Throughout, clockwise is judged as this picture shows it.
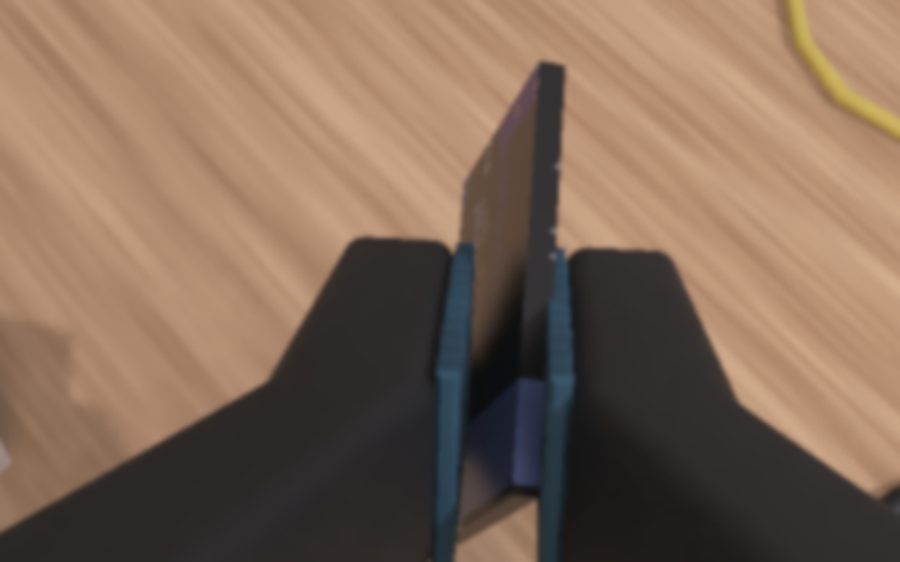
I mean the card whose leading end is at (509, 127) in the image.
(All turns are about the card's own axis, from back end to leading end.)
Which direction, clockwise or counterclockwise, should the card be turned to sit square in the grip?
counterclockwise
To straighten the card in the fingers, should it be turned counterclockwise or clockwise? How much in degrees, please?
counterclockwise, 14°
